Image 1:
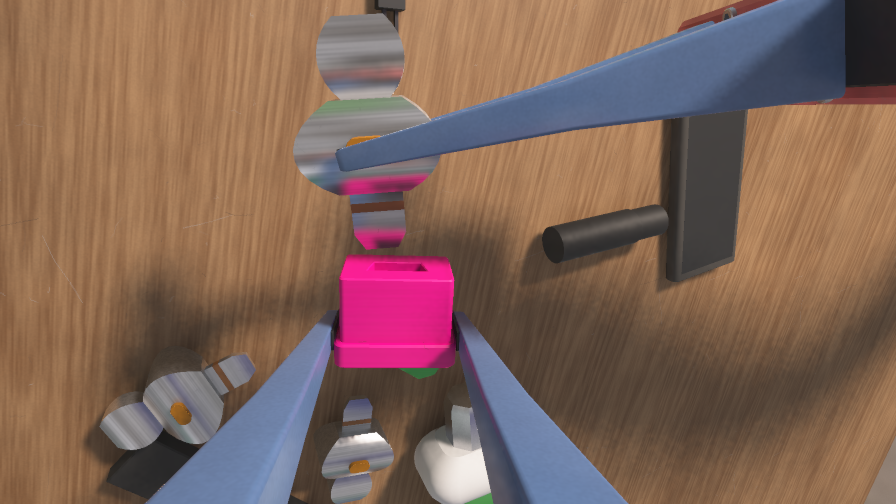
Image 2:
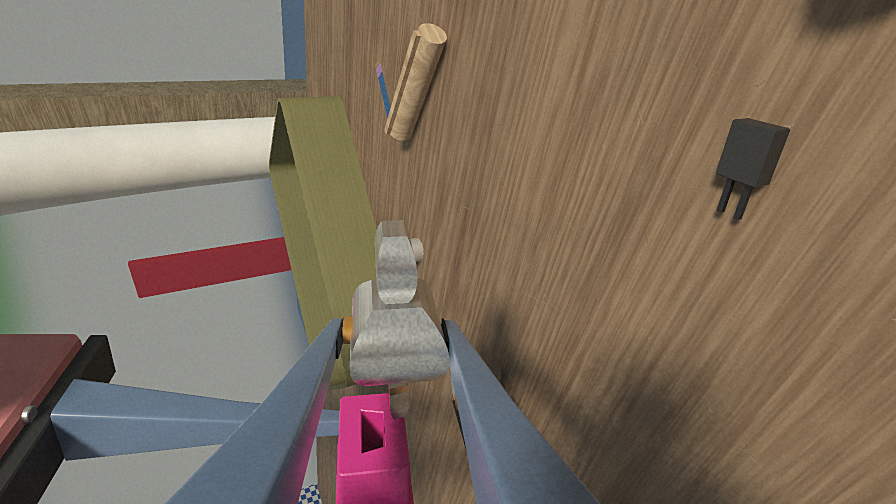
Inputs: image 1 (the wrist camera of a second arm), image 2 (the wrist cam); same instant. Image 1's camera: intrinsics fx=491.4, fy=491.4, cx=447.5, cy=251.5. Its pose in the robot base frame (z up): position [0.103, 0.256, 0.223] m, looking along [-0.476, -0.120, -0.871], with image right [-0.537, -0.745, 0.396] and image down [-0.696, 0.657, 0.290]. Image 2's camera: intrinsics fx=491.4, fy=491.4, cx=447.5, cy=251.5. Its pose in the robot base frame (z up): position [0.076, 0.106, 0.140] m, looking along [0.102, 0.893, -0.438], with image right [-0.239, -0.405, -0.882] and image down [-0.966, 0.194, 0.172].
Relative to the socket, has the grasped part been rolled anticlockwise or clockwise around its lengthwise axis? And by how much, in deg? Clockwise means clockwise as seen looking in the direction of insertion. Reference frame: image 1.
clockwise, 1°

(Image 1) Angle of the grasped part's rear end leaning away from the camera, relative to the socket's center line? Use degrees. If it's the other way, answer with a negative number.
-1

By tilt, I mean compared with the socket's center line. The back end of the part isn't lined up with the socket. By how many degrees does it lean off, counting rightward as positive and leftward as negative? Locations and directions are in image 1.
-7°

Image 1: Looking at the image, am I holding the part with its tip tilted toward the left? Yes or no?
No

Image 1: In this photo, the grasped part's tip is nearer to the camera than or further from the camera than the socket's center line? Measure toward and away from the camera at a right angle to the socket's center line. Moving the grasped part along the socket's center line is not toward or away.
further

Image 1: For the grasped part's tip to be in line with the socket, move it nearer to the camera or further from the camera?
nearer
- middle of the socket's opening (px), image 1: (397, 266)
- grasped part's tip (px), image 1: (382, 246)
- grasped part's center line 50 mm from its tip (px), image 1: (361, 50)
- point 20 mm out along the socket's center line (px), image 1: (399, 191)
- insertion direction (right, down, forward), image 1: [-0.05, 0.95, 0.30]
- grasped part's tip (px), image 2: (398, 408)
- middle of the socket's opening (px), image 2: (372, 429)
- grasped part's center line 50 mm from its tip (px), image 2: (394, 255)
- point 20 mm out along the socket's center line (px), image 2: (371, 378)
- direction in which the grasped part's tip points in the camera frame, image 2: [-0.02, 0.92, 0.39]
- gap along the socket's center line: 0.30 cm
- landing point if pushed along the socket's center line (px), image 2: (398, 415)
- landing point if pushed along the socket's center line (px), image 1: (382, 256)
